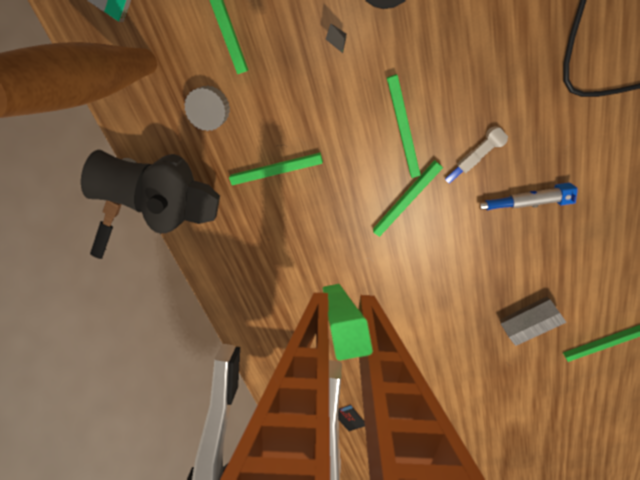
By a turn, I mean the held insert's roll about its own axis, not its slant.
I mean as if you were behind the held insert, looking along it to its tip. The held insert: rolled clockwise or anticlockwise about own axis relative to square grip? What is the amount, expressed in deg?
anticlockwise, 14 deg
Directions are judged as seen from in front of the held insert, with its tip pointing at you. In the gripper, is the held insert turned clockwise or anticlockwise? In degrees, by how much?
clockwise, 14 deg
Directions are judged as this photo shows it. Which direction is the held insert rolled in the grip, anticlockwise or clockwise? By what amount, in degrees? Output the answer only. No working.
anticlockwise, 14 deg
